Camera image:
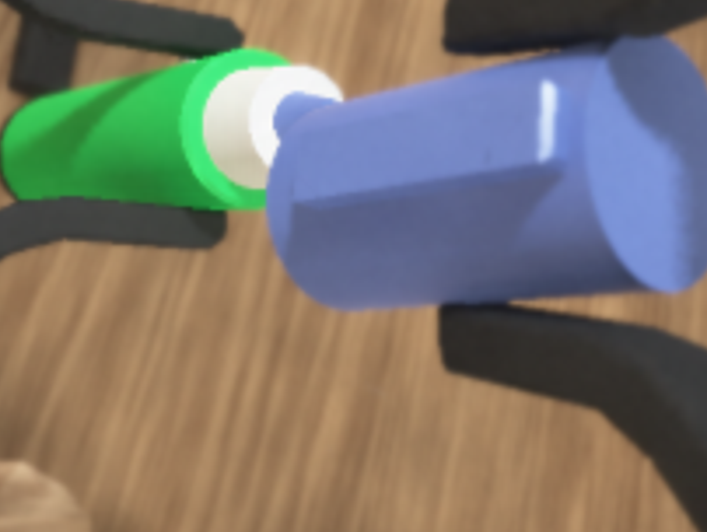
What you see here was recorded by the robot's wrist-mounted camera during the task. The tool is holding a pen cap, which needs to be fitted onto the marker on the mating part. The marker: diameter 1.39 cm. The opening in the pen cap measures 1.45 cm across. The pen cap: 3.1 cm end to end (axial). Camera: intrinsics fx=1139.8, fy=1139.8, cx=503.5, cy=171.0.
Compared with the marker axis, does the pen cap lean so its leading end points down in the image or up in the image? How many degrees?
4° down
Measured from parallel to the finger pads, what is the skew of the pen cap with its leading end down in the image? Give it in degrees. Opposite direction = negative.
7
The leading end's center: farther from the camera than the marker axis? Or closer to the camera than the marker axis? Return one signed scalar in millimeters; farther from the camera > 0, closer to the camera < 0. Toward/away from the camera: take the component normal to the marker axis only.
-14.5
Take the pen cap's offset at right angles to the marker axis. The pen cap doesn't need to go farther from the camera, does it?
Yes, it does.
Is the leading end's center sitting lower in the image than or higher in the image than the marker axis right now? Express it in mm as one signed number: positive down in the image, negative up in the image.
8.3
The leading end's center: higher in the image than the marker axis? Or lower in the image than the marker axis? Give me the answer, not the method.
Lower
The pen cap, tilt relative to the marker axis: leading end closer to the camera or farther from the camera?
Closer
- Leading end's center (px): [347, 207]
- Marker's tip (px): [332, 118]
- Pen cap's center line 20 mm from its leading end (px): [536, 179]
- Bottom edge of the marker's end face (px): [334, 138]
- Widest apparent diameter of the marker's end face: 40 px
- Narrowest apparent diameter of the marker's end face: 33 px
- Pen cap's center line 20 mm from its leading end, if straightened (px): [510, 202]
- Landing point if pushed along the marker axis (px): [214, 211]
